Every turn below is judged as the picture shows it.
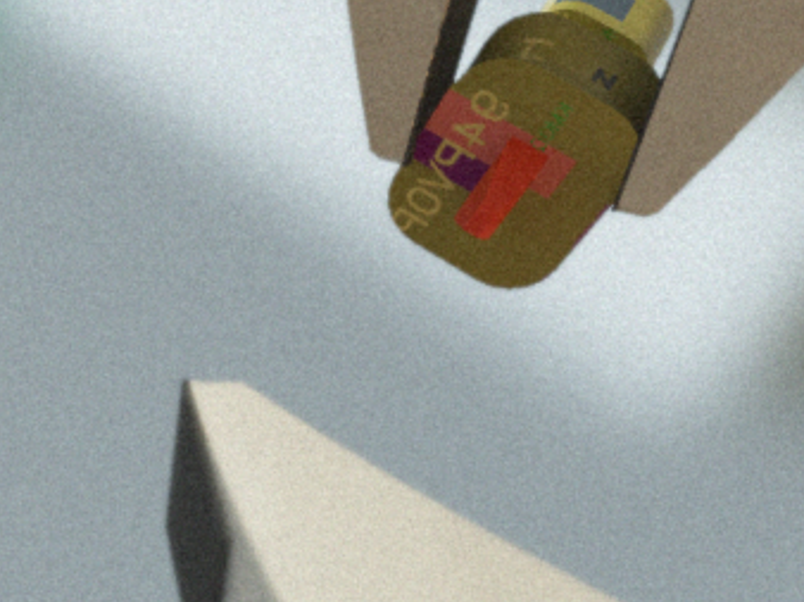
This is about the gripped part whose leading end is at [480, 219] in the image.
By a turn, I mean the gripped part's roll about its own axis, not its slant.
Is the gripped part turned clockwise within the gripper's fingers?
yes

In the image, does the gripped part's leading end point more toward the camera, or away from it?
toward
